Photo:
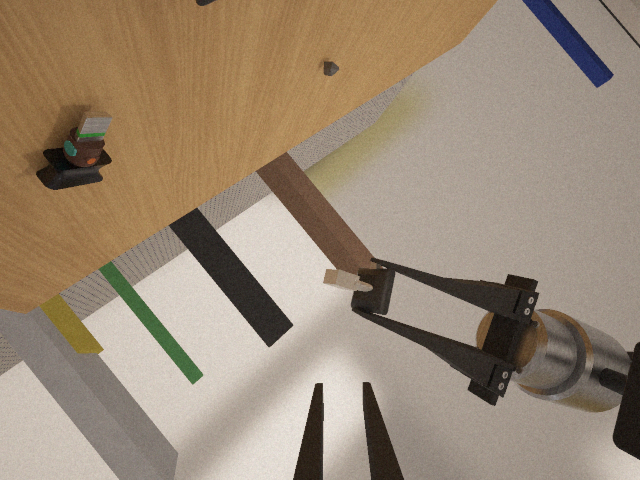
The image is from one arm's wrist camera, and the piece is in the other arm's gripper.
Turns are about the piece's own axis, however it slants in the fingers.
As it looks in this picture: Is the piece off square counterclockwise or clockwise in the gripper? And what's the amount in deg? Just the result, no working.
counterclockwise, 11°

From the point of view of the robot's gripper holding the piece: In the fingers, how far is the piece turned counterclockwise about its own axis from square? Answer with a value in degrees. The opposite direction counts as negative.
-11
